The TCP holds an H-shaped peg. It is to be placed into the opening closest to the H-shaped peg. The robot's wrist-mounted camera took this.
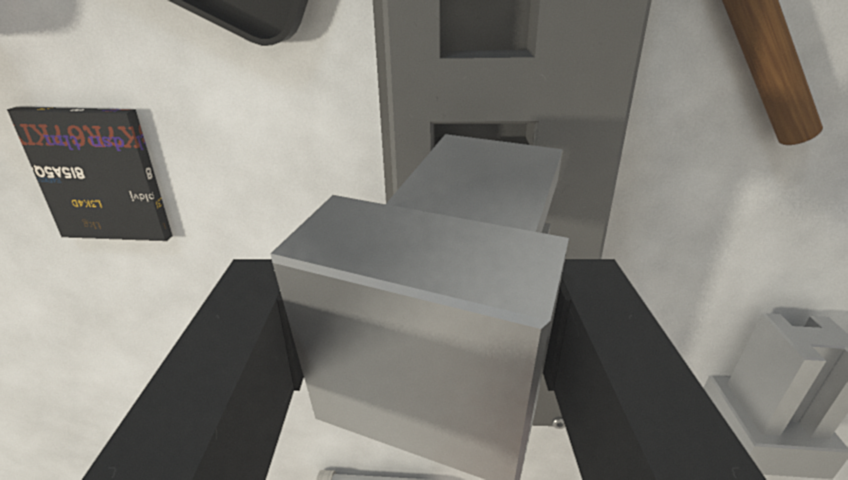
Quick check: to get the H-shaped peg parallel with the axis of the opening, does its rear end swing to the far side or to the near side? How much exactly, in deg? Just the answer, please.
near side, 2°
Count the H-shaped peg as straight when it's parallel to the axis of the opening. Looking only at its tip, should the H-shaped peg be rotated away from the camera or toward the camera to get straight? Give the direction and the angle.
Away from the camera, 2°
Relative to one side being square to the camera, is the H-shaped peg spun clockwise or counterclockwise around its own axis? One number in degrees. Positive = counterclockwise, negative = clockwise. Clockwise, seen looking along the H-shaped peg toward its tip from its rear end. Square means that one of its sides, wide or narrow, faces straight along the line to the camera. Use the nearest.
19
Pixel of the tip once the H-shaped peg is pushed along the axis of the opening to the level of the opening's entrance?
(493, 166)
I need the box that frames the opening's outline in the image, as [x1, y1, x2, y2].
[433, 124, 534, 216]
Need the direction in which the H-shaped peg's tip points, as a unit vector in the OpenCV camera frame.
[0.36, -0.55, 0.75]
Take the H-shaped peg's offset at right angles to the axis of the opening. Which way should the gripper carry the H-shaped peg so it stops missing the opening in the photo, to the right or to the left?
It should carry it to the left.
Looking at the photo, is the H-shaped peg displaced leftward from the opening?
No
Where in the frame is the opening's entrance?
(482, 172)
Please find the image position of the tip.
(498, 192)
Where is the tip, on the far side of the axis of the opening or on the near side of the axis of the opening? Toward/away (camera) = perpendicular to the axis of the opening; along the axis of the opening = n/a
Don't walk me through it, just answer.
near side
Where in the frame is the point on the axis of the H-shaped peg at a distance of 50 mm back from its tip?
(444, 298)
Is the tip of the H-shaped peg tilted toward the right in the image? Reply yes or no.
yes
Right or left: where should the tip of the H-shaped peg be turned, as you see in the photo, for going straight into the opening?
left
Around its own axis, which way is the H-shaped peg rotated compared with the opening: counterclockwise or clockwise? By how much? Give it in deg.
clockwise, 1°
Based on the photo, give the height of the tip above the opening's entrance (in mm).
22 mm
